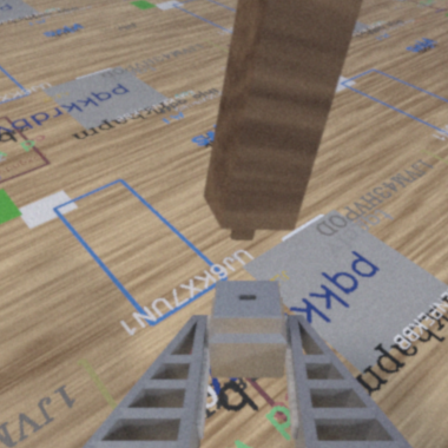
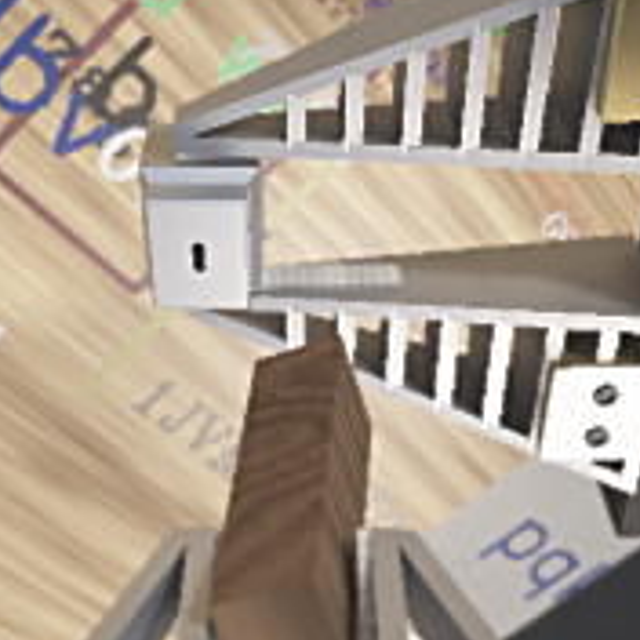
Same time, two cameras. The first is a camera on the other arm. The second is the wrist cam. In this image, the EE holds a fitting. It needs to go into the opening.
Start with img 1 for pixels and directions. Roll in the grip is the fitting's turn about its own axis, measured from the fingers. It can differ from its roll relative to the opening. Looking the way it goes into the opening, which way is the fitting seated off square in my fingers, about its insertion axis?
Counterclockwise
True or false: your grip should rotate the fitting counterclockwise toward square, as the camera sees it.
False
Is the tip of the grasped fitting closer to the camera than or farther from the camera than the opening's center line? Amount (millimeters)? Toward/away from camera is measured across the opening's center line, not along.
closer, 16.0 mm
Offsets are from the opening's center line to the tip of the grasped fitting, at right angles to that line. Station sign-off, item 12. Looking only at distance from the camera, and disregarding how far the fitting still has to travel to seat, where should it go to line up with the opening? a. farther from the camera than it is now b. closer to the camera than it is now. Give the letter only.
a
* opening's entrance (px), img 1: (247, 297)
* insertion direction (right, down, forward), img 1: [0.00, 0.73, 0.69]
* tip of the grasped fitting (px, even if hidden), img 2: (316, 378)
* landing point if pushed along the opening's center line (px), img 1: (243, 345)
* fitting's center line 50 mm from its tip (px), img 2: (287, 603)
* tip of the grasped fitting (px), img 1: (241, 238)
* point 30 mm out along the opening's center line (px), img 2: (183, 381)
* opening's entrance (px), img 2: (198, 257)
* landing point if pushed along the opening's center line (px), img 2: (313, 263)
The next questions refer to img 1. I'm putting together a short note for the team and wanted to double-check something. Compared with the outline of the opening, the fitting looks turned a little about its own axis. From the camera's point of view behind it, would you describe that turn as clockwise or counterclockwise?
Counterclockwise
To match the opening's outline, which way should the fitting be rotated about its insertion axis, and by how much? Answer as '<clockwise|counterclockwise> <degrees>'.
clockwise 19
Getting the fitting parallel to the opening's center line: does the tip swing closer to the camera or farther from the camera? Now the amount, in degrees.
farther, 4 degrees
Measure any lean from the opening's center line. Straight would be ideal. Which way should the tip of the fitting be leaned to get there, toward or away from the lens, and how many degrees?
Away from the lens, 4°
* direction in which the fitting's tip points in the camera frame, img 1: [-0.21, 0.75, 0.62]
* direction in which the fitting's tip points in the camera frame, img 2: [0.08, -0.49, 0.87]
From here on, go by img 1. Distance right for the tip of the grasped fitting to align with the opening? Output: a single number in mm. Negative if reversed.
1.1
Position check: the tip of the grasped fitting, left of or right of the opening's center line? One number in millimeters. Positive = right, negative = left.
-1.1
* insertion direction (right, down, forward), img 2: [0.01, -0.66, 0.75]
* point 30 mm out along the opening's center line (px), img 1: (247, 184)
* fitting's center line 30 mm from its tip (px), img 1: (292, 24)
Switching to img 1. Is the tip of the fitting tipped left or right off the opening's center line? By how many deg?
left, 12 degrees
